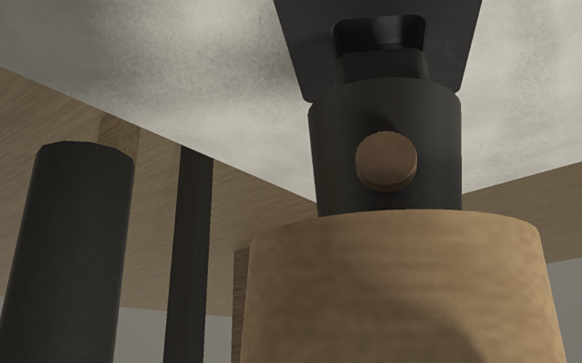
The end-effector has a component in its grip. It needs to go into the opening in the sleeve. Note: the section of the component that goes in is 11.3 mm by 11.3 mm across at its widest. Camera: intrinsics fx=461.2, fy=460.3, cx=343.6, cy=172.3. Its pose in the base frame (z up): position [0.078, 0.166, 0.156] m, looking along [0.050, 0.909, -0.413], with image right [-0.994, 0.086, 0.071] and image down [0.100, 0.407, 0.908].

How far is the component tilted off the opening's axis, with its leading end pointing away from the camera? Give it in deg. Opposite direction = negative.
3
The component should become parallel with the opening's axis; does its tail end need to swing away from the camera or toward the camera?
Away
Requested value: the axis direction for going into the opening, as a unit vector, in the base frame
[-0.05, 0.00, -1.00]
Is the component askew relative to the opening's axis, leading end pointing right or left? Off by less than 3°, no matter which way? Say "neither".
neither
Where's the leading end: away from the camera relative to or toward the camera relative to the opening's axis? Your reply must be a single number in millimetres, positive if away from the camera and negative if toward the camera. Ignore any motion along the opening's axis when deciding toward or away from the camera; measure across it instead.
0
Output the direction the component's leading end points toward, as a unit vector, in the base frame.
[-0.06, 0.06, -1.00]
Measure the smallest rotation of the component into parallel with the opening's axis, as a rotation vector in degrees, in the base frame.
[-3, 0, 0]
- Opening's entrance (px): (379,49)
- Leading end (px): (381,78)
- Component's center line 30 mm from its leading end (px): (394,313)
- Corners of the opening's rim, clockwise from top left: (331,22), (427,15), (420,73), (340,78)
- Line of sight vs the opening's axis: 51°
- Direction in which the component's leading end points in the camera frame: [-0.01, -0.89, 0.46]
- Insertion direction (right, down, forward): [-0.02, -0.91, 0.41]
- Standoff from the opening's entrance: 5 mm
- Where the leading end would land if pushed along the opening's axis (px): (379,50)
